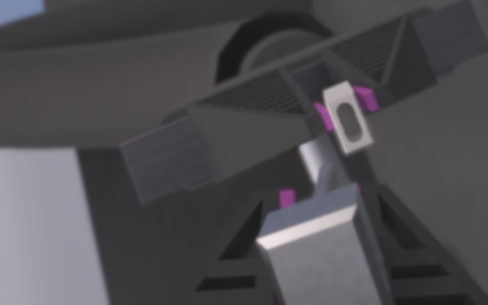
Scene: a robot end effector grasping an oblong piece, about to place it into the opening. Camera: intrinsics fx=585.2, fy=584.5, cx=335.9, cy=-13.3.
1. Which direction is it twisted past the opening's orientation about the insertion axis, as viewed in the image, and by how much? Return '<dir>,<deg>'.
clockwise,3
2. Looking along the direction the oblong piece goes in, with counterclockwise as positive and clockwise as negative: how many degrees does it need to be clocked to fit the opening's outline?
3°
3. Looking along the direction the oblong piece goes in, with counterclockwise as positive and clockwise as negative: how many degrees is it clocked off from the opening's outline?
-3°
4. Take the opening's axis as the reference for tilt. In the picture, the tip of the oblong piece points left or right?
right
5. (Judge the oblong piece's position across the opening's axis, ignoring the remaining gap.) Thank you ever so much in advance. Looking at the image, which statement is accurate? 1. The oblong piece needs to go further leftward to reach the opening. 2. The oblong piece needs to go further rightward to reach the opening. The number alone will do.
2
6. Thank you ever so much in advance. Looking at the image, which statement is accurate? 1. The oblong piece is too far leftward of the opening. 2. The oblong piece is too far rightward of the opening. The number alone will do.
1
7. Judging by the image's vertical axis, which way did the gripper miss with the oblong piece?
Down
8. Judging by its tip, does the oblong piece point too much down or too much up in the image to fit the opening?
up
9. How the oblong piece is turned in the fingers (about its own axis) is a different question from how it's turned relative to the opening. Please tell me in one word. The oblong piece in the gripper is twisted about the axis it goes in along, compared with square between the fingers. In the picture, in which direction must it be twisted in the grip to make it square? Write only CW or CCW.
CW
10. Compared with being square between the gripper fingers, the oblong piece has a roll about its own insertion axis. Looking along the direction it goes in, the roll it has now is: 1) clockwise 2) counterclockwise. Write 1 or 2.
2
